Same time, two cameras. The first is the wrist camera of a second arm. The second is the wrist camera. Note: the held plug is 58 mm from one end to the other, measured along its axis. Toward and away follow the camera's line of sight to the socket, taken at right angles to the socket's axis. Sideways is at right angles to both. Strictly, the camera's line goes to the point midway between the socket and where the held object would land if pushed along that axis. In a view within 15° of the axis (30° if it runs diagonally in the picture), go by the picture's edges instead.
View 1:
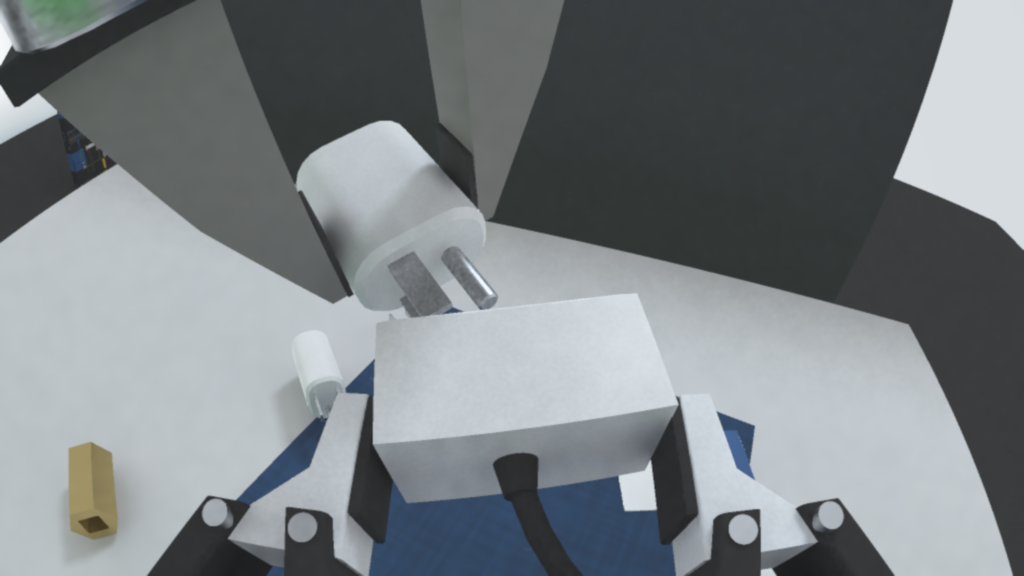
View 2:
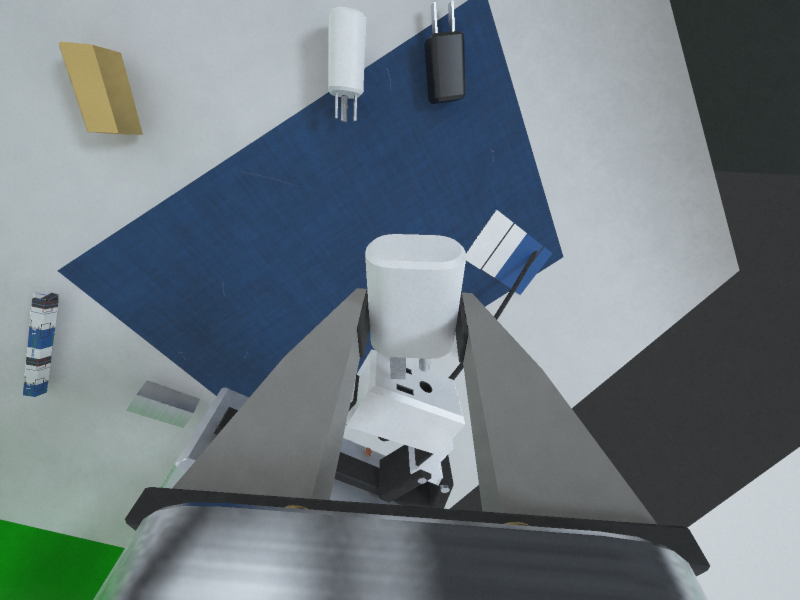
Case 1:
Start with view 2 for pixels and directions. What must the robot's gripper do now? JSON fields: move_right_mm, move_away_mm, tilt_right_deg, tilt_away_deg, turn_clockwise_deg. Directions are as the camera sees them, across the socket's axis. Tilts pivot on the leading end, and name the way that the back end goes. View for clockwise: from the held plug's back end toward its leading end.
{"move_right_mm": 5.1, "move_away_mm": 2.6, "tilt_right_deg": 21, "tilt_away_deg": 19, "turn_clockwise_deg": -4}
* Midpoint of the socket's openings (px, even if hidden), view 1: (497, 342)
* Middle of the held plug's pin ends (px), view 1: (465, 317)
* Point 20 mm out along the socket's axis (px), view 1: (487, 269)
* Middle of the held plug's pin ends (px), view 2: (410, 367)
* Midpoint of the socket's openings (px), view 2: (414, 382)
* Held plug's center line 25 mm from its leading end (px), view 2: (412, 323)
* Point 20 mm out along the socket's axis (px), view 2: (437, 350)
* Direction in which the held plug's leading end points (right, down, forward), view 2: [0.00, 0.81, 0.59]
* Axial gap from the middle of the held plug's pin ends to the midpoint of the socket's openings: 0.0071 m
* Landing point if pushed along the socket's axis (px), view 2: (403, 378)
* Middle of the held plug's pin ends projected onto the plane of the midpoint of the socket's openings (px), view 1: (468, 345)
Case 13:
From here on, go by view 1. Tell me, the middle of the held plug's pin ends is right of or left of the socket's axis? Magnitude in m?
0.0057 m left
